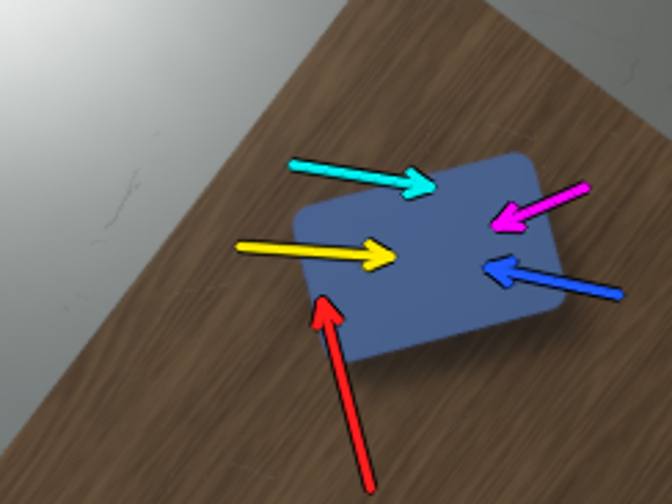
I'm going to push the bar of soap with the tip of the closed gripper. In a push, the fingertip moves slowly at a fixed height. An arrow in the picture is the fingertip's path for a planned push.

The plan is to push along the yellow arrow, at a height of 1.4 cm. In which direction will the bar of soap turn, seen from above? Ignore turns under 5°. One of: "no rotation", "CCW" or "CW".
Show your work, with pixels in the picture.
The push goes from (240, 246) to (389, 256).
In the picture, it goes mostly right.
The center of mass is at (425, 257).
The push's line passes through the center of mass.
Pushing right, through the center of mass, slides it with almost no turn.
Answer: no rotation
